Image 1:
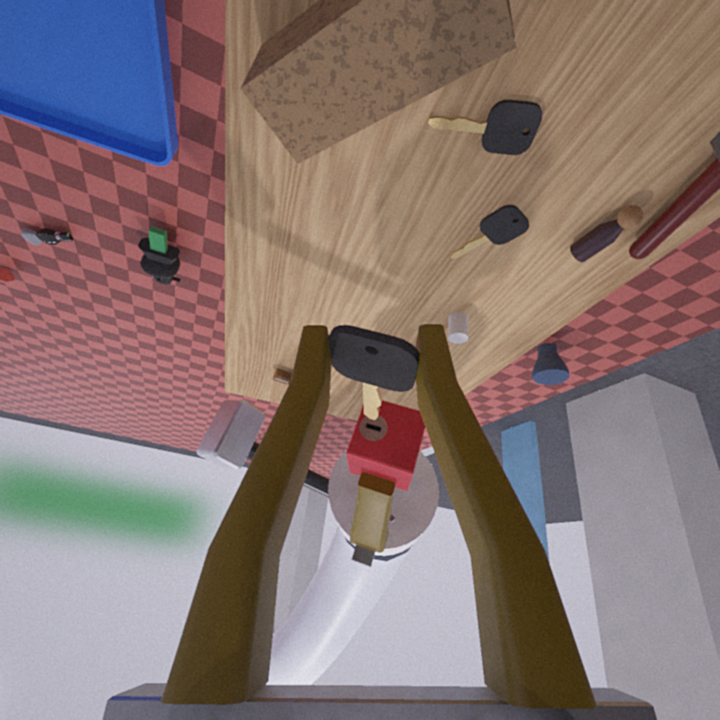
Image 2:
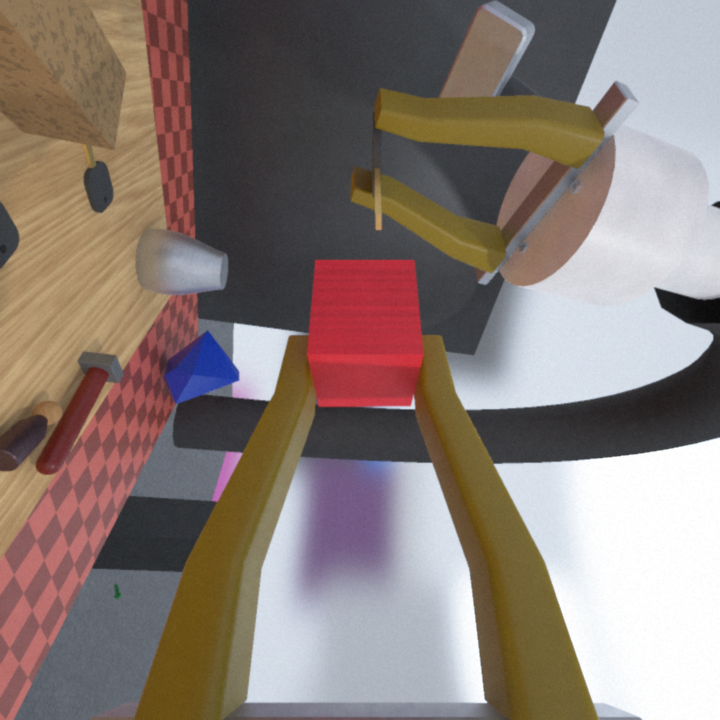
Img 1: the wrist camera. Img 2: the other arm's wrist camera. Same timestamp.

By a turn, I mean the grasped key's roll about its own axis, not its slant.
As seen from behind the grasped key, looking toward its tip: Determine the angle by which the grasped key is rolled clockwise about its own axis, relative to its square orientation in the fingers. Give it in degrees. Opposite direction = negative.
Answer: +18

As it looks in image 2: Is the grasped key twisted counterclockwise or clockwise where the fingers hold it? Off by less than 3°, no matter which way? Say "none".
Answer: Counterclockwise

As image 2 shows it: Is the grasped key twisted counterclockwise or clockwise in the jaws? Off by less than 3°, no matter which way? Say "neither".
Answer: Counterclockwise
